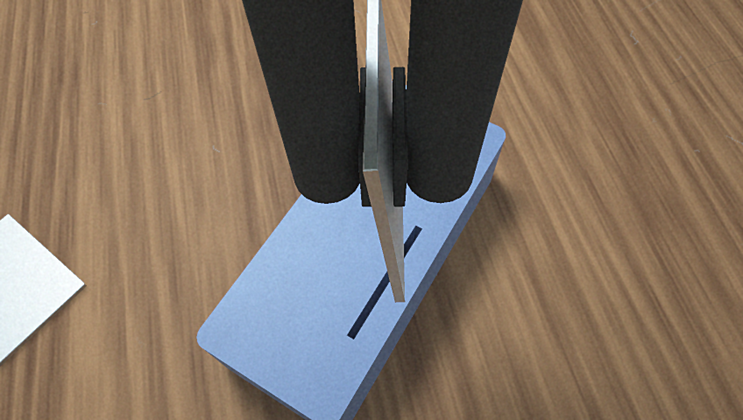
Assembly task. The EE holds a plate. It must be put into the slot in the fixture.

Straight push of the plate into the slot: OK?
Not yet. Tilt the plate's tail end 6.5° right and 4.2° toward the camera, pivoting on its leading end. Twist it 30.7° clockwise, as seen from its tail end. Shift the plate 3 mm left and 2 mm away from the camera. Then push it straight in.
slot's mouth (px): [386, 279]
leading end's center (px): [398, 219]
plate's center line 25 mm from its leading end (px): [388, 158]
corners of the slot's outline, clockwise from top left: [415, 225], [422, 228], [353, 339], [346, 335]
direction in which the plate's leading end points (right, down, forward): [0.13, 0.53, 0.84]
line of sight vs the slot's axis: 20.8°
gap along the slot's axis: 47 mm
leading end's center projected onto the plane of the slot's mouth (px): [395, 284]
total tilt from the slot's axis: 7.7°
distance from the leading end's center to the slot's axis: 3 mm
